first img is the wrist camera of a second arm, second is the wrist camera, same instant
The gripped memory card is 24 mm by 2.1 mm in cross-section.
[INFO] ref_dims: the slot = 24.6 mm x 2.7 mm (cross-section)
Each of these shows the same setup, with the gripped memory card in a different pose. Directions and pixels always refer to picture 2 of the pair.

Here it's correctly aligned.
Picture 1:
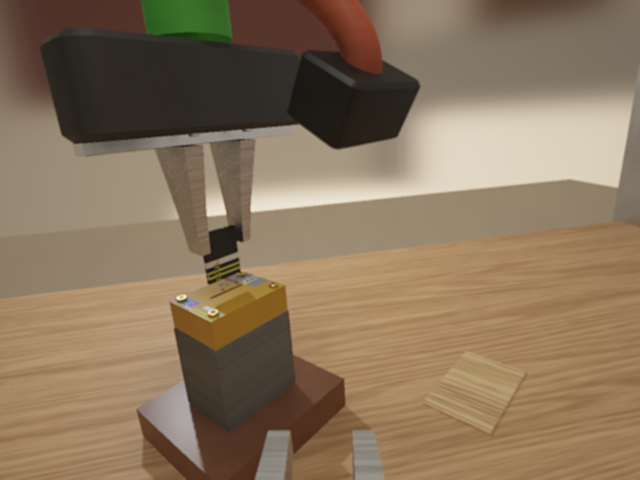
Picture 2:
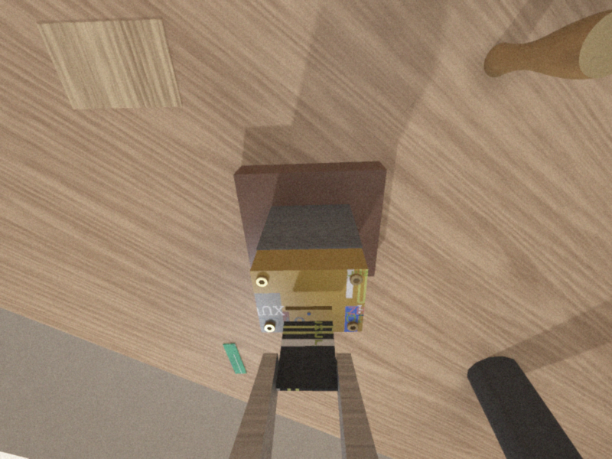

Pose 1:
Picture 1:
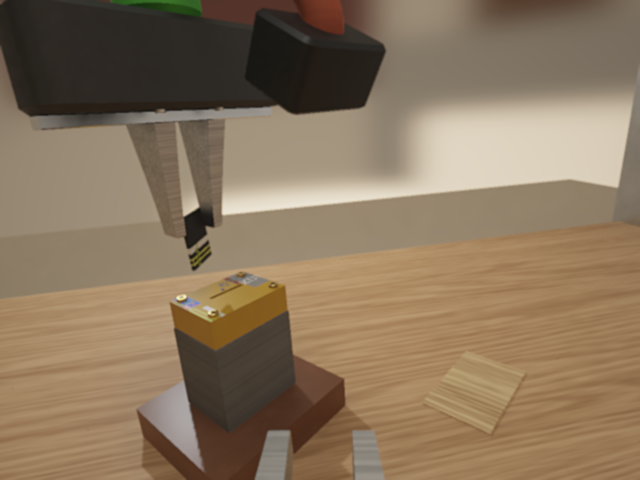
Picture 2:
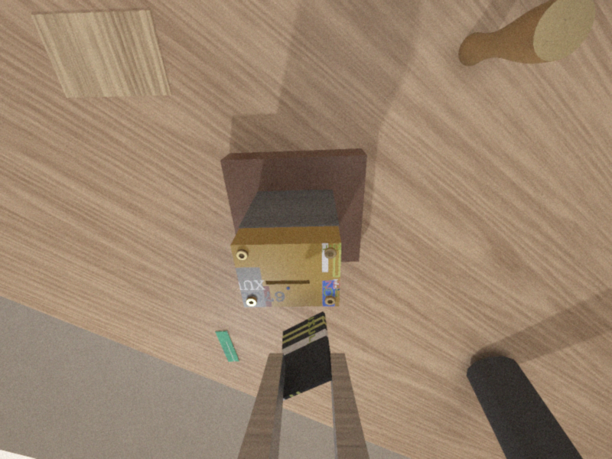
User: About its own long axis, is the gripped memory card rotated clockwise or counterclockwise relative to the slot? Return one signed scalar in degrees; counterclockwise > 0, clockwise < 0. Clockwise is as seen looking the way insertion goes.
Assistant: +32
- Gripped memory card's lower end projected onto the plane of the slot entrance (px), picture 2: x=304, y=291

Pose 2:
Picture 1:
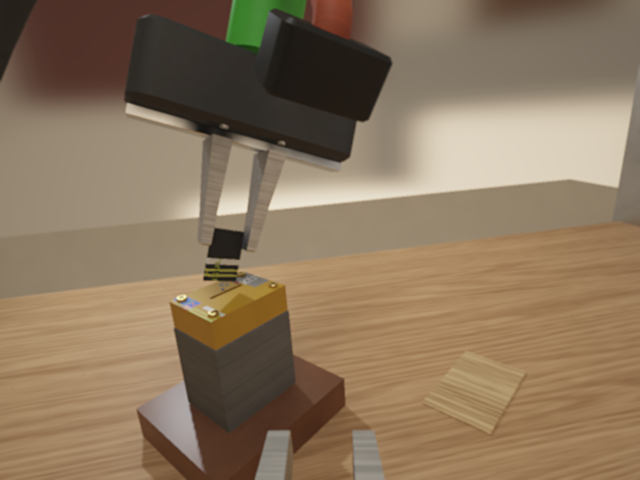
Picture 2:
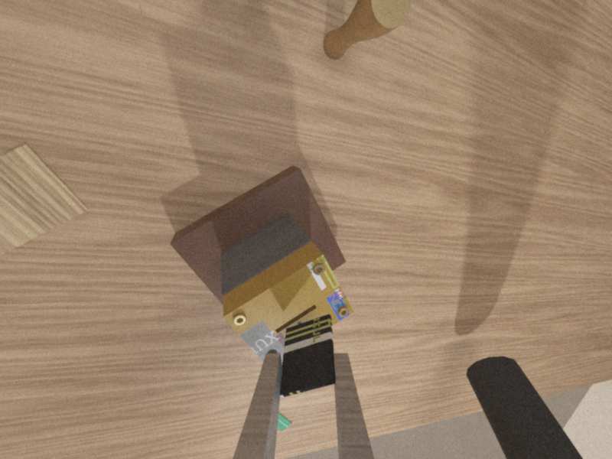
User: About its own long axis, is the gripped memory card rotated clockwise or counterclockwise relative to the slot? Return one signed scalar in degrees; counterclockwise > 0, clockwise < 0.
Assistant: +2
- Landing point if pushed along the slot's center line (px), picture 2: x=302, y=310

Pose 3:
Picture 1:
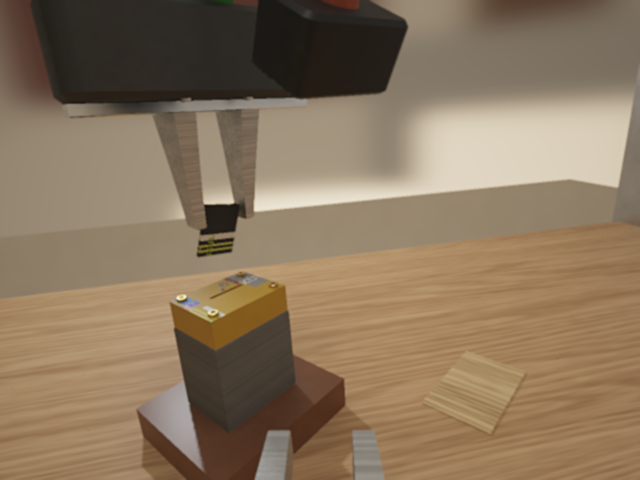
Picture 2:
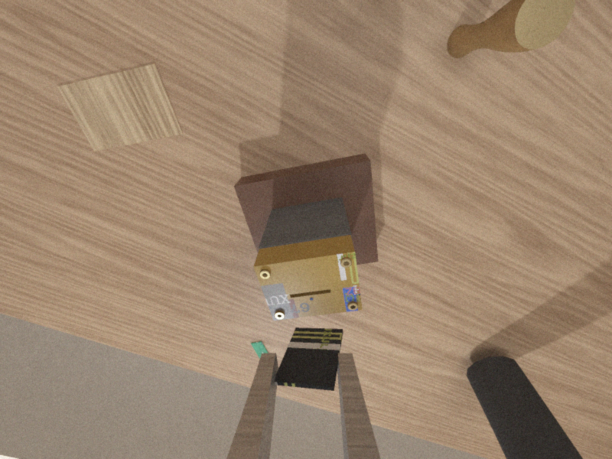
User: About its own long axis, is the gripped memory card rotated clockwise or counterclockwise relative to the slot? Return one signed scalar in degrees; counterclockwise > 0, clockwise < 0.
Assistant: 0
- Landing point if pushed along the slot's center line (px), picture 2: x=318, y=291

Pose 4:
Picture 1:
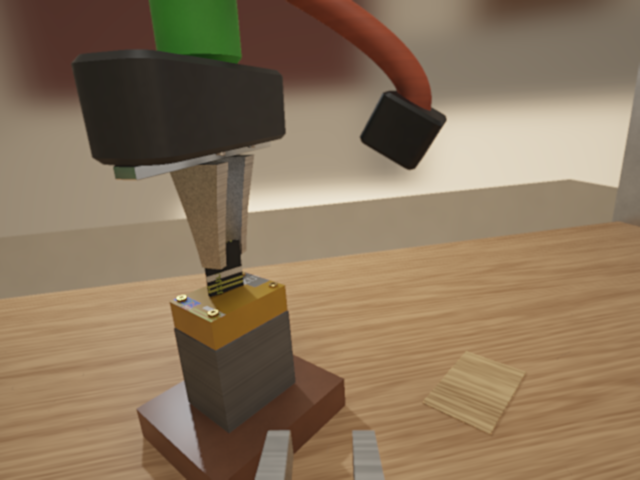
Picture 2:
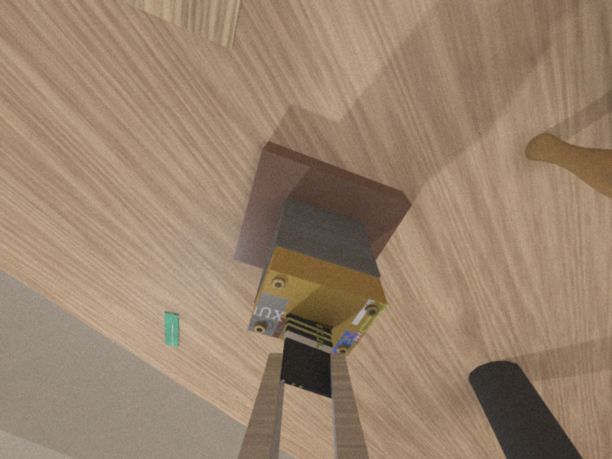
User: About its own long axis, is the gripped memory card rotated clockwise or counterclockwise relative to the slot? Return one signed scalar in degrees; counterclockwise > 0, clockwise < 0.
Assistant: -9
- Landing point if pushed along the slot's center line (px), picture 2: x=309, y=321
